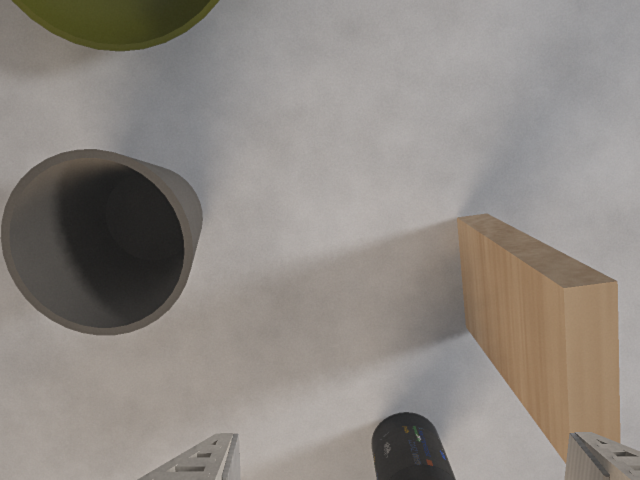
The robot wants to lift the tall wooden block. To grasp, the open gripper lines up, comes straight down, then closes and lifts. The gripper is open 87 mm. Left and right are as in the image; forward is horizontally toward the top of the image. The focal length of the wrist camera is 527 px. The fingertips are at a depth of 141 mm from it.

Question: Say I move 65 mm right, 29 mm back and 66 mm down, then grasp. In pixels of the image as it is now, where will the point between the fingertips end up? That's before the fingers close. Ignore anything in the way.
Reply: [538, 421]

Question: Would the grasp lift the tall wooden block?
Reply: Yes

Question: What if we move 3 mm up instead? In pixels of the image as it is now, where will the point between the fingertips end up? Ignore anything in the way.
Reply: [404, 463]

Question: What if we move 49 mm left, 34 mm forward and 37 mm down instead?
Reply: [237, 293]

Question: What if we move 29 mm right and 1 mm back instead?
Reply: [511, 458]
